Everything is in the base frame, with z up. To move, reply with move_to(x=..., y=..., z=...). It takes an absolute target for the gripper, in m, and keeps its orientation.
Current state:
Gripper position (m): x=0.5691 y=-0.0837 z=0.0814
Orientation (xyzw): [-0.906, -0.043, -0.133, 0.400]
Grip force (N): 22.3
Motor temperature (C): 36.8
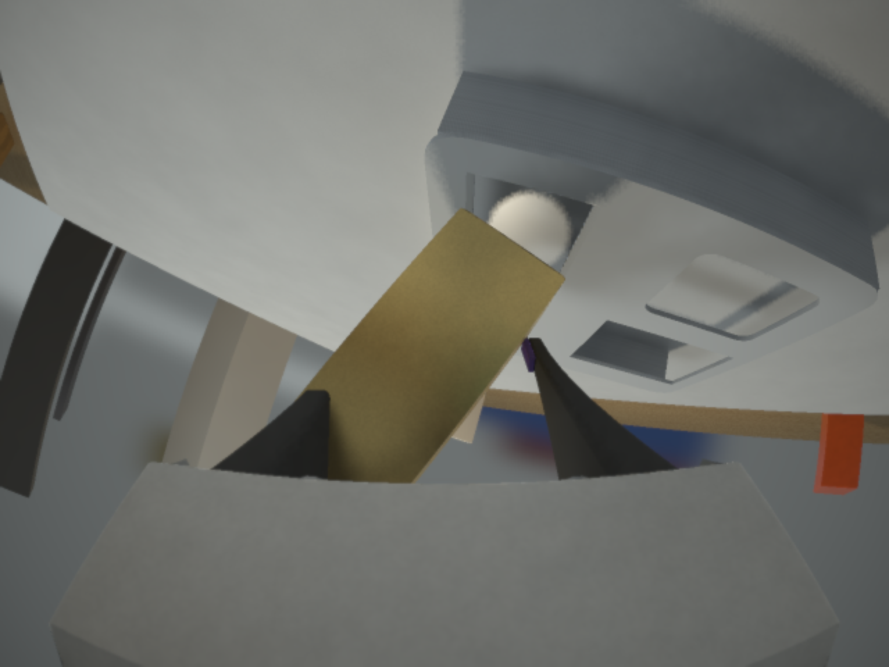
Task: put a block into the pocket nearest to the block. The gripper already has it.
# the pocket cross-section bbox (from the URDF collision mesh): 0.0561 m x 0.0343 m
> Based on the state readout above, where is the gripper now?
x=0.5691 y=-0.0837 z=0.0814

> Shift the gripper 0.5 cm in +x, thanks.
move_to(x=0.5741, y=-0.0837, z=0.0814)
